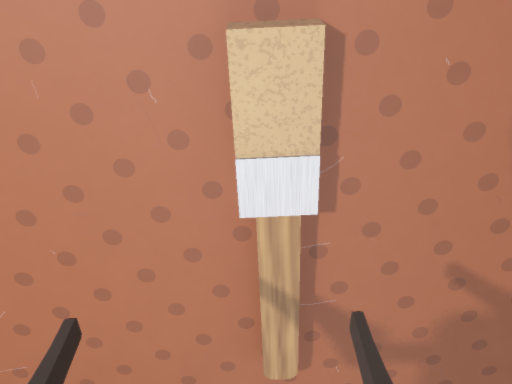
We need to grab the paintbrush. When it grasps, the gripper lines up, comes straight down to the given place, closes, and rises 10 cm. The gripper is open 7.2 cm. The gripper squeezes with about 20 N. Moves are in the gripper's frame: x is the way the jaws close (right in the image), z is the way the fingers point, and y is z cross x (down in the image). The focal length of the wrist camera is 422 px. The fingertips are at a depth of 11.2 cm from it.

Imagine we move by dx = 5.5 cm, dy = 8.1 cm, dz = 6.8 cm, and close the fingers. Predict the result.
A finger hits the paintbrush on the way in.

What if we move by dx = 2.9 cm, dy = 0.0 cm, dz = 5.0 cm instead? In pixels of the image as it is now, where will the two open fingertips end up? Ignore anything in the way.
[204, 216] and [400, 212]

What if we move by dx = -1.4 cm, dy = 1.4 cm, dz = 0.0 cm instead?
[40, 362] and [295, 355]

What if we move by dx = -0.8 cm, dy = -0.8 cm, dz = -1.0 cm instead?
[25, 336] and [330, 328]

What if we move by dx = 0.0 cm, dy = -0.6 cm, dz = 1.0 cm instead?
[86, 280] and [345, 274]

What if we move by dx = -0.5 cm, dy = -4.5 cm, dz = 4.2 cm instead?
[74, 106] and [318, 102]
